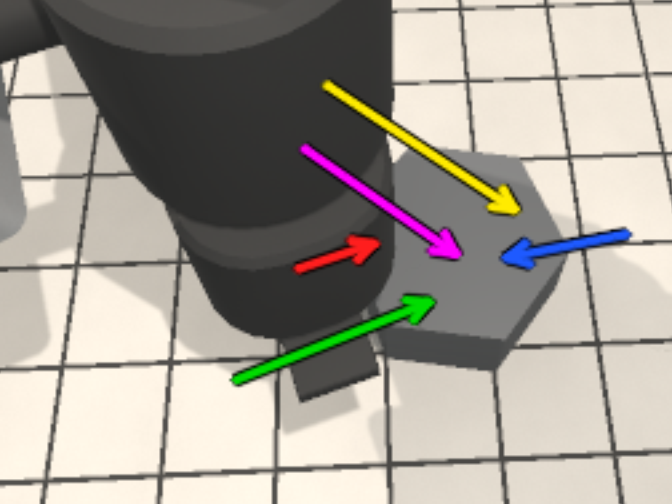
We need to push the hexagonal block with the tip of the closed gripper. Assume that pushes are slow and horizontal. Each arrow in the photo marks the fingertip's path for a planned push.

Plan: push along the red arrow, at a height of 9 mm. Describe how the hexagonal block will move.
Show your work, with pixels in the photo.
The push goes from (298, 268) to (374, 243).
In the photo, it goes mostly right.
The center of mass is at (453, 257). Projected to the push's height, it's at (452, 265).
The push's line passes above the center of mass.
Pushing right, above the center of mass, turns it clockwise.
Answer: It slides, and turns clockwise by about 10° (seen from above).
